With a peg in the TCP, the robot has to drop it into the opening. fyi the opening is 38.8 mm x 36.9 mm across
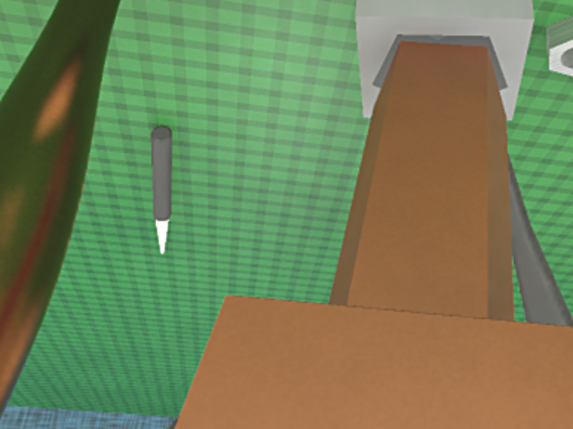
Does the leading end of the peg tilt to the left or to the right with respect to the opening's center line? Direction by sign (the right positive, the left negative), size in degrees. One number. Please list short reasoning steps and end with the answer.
Leading end at [440, 91]
50 mm back along its center line: [428, 218]
If it were straight, that would be at [442, 267]
The difference has a component of 12.6 px to the left
At about 4.46 px/mm, that's 12.6 / 4.46 = 2.8 mm
Its back end leans asin(2.8 / 50) = 3° that way, so its leading end points to the right
Final answer: 3
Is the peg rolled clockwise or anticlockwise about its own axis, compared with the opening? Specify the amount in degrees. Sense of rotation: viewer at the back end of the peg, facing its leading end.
0°
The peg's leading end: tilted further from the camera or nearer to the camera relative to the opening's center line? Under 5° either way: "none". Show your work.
If it were straight, the peg would be seen about 55° from end-on
It's seen about 33° from end-on
Its back end leans 55 - 33 = 22° nearer to the camera, so its leading end points further from the camera
Final answer: Further
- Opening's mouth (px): [440, 72]
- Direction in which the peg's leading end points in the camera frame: [0.10, -0.53, 0.84]
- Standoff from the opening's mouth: 6.2 mm
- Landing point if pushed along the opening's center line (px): [440, 73]
